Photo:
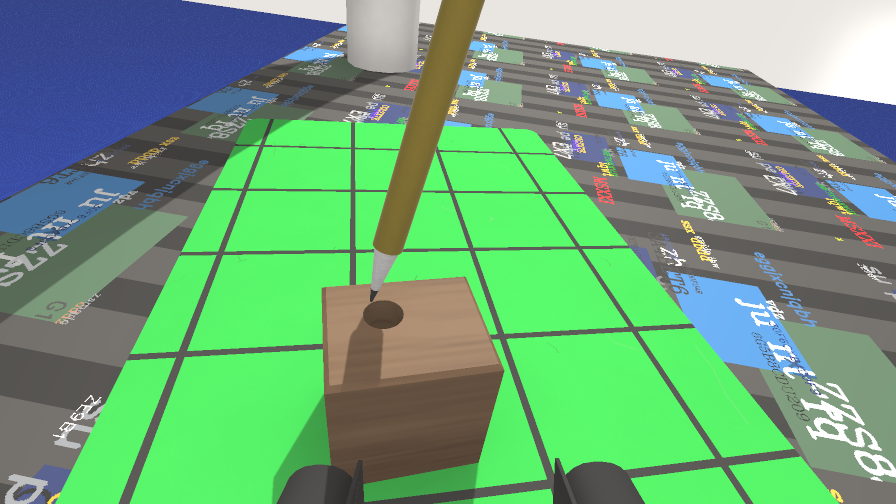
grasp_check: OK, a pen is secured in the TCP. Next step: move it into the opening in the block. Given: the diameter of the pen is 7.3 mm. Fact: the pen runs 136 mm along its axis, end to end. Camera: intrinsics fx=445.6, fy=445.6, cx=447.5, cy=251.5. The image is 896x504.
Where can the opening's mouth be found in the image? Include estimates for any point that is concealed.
(383, 314)

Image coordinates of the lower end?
(371, 301)

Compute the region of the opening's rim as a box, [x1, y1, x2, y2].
[362, 300, 403, 329]

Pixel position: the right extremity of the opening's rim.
(403, 314)

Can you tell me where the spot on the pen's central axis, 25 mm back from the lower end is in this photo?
(397, 216)

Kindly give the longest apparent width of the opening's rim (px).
41

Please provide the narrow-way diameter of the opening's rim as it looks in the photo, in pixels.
29

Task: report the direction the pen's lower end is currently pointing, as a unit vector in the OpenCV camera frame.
[-0.32, 0.82, 0.48]

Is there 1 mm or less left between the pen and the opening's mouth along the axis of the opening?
Yes

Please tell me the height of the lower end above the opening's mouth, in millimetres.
0.7

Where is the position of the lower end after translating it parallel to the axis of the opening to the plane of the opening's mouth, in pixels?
(371, 303)

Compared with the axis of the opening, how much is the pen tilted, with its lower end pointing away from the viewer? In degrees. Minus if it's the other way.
-4

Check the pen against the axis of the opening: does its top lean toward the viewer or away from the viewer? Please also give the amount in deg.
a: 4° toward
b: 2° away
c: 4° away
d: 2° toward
c

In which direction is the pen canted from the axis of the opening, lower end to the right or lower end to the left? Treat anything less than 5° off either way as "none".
Left

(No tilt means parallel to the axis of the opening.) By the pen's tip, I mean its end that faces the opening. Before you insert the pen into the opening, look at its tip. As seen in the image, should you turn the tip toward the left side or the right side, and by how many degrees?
The right side, 13 degrees

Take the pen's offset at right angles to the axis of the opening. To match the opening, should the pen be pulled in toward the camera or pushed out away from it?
Pulled in
